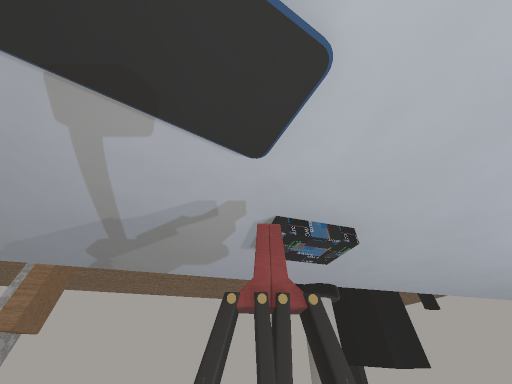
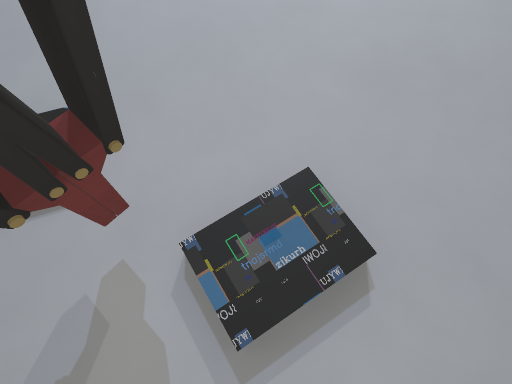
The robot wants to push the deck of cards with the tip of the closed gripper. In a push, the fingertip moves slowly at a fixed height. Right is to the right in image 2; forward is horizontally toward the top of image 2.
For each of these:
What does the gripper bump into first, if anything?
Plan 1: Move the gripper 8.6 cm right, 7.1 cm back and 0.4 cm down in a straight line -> Nothing
